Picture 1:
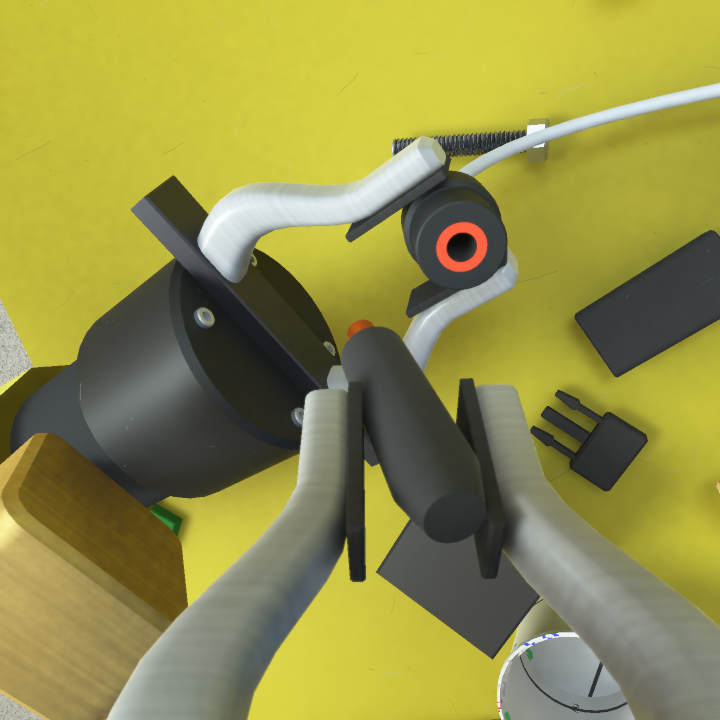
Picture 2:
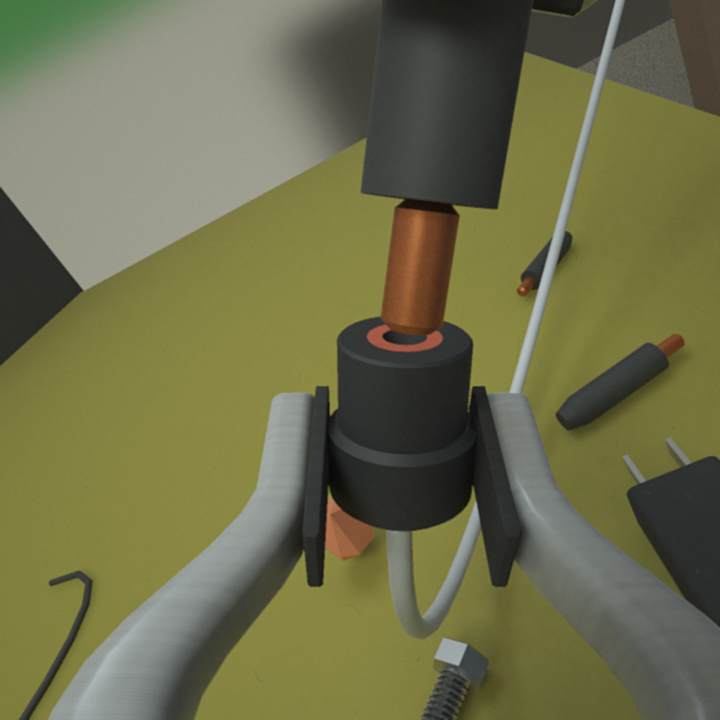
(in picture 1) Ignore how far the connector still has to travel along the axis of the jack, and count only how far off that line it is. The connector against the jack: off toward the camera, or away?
away
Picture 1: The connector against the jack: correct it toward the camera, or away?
toward the camera
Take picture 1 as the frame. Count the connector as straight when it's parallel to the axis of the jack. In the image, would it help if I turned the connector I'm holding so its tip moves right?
Yes
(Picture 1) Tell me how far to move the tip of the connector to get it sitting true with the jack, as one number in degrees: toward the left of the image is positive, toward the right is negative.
-12°
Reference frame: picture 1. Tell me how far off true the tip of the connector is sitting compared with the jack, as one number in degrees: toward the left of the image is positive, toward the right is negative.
12°
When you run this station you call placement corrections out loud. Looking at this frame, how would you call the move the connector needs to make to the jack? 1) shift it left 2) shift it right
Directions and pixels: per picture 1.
2
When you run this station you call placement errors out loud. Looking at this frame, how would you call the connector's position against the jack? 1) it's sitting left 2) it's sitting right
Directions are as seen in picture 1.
1
